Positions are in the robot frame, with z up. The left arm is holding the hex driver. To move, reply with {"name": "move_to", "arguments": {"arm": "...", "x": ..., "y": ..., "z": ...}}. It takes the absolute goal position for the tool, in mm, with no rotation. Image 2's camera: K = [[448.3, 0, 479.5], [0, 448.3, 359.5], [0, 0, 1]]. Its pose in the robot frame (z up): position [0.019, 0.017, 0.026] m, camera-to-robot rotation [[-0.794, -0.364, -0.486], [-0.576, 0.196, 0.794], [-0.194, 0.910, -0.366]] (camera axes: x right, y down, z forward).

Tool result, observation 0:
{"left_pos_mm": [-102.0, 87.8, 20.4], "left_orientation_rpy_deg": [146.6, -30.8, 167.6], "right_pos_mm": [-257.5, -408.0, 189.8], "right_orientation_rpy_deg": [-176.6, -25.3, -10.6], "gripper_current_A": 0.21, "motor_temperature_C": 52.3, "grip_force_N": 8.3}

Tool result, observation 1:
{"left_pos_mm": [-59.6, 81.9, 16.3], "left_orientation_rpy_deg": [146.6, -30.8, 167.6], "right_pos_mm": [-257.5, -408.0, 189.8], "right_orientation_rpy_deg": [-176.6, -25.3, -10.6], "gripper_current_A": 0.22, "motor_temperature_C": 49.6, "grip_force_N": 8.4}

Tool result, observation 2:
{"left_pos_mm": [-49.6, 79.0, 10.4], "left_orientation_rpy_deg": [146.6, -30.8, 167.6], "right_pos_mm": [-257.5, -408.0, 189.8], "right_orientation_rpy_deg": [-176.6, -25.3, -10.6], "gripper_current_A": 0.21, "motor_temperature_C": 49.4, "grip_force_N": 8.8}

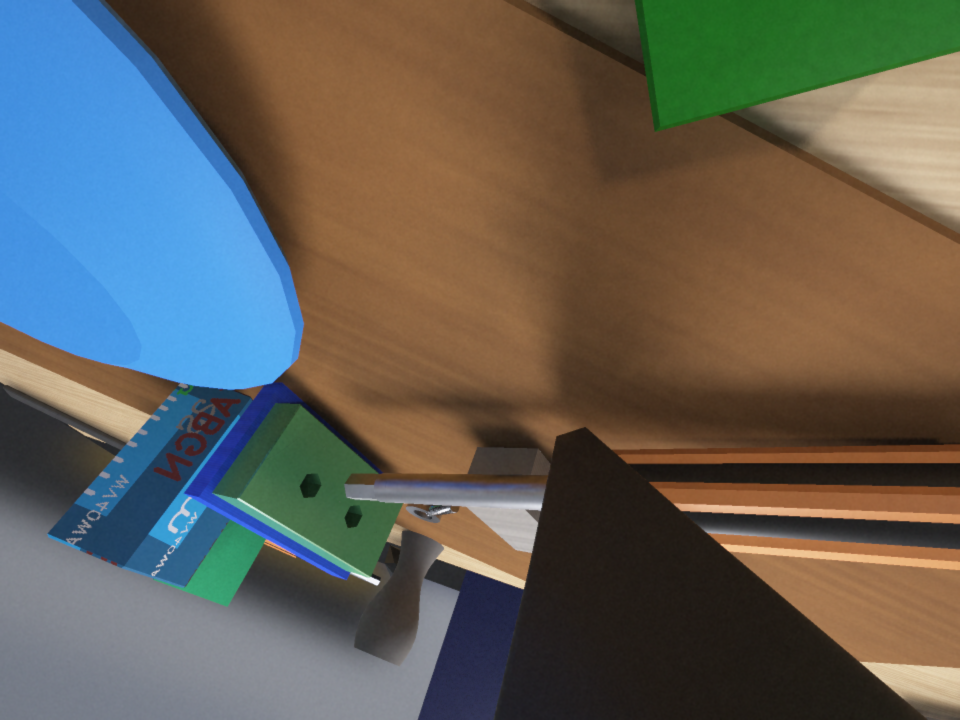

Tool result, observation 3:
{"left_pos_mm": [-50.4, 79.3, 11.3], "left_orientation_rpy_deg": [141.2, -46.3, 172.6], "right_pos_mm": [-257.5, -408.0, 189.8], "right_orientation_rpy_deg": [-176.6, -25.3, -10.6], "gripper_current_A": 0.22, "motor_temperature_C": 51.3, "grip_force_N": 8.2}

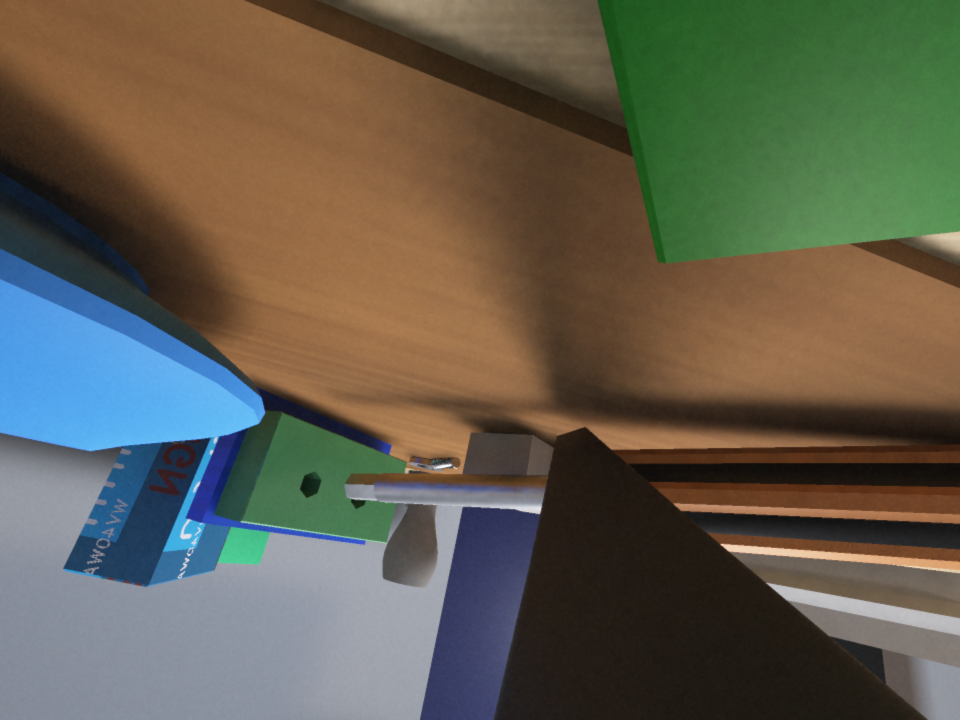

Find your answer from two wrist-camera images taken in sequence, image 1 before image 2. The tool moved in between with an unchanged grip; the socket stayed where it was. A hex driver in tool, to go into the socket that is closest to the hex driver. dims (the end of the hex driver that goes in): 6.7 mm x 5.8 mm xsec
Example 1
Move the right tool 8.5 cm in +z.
{"name": "move_to", "arguments": {"arm": "right", "x": -257.5, "y": -408.0, "z": 274.8}}
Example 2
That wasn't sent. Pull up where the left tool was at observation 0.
[-102.0, 87.8, 20.4]
